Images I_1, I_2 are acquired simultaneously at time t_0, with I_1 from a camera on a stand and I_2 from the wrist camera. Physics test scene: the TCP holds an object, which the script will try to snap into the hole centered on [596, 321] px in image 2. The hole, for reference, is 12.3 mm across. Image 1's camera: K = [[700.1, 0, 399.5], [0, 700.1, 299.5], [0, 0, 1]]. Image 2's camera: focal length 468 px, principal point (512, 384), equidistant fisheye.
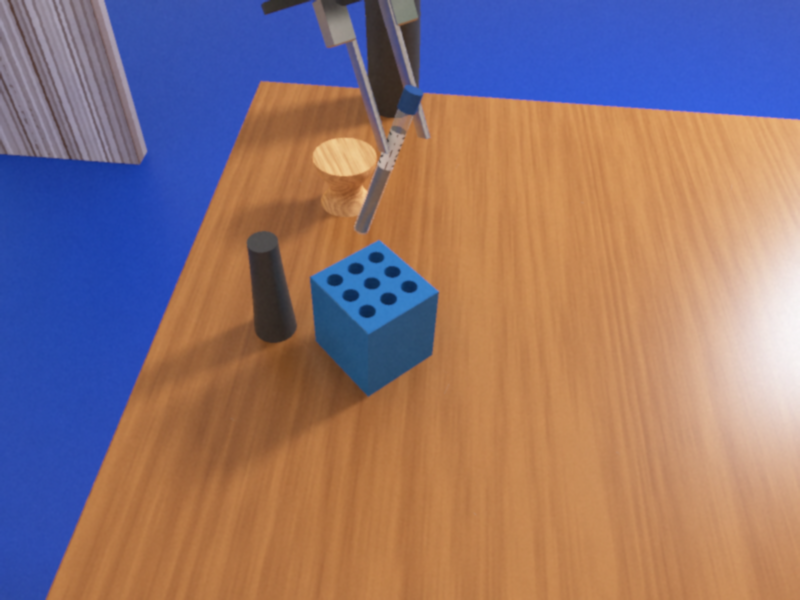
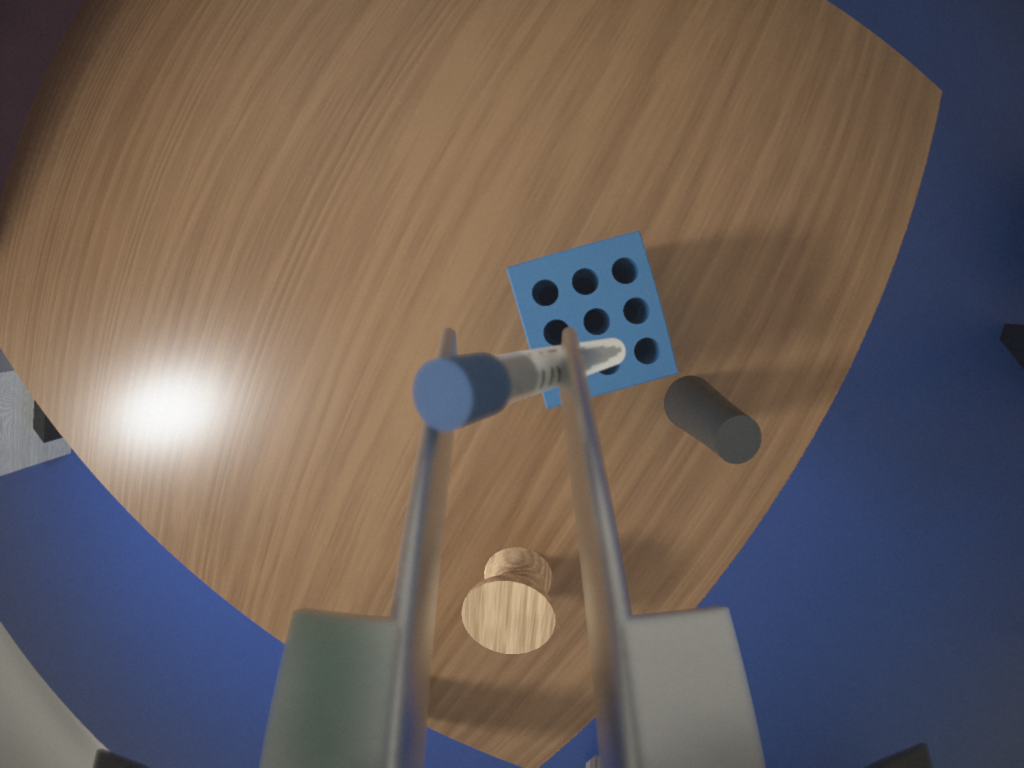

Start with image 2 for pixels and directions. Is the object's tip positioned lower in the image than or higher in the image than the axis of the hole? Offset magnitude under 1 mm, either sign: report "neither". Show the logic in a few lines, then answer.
Tip at (613, 351), hole at (596, 321)
Gap along the axis ≈ 43.5 mm
Pushed straight in, it lands at (605, 344)
Its miss has a component of 23.1 px down in the image
Scale that way ≈ 2.19 px/mm
Offset = 23.1 / 2.19 = 10.5 mm
Answer: Lower
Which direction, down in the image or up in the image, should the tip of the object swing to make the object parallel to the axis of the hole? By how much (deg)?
0°
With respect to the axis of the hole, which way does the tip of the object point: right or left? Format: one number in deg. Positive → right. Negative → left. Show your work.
Tip at (613, 351)
50 mm back along its center line: (564, 363)
If it were straight, that would be at (628, 364)
The difference has a component of 64.3 px left
At about 3.8 px/mm, that's 64.3 / 3.8 = 16.9 mm
Its tail end leans asin(16.9 / 50) = 20° that way, so its tip points right
Answer: 20
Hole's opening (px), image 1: (371, 283)
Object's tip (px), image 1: (360, 230)
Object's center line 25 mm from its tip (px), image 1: (372, 200)
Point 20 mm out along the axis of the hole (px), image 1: (371, 263)
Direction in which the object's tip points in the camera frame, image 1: [-0.34, 0.73, 0.59]
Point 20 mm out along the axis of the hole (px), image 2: (599, 321)
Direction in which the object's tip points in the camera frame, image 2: [0.46, -0.13, 0.88]
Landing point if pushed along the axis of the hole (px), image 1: (361, 275)
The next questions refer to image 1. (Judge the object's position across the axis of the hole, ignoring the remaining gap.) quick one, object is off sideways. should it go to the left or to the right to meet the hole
to the right
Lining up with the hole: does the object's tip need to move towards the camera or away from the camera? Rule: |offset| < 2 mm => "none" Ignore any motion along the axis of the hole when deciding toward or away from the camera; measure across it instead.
Towards
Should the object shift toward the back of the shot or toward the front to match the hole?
Toward the front
